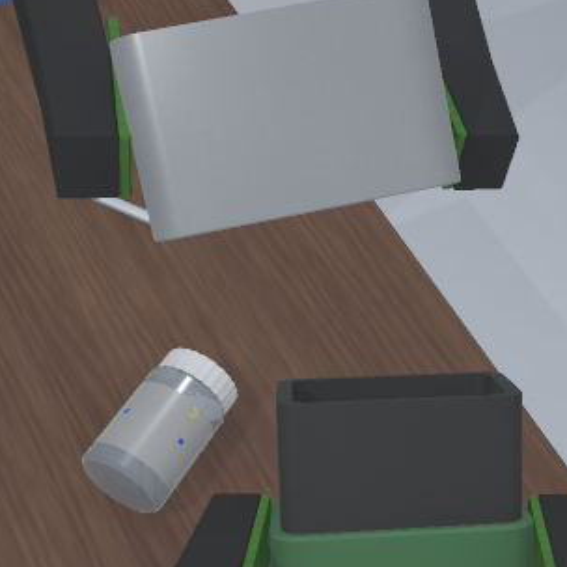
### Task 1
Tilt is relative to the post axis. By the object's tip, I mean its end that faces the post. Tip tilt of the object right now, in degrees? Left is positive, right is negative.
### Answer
-10°

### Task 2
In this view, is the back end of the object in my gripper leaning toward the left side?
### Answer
Yes

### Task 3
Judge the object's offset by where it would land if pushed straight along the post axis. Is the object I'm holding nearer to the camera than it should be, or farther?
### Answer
It's nearer than it should be.

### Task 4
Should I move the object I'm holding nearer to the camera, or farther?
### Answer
I should move it farther.

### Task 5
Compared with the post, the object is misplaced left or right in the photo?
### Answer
Left

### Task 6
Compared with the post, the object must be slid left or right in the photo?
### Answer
Right

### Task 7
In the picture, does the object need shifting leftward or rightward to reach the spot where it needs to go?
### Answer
It needs shifting rightward.
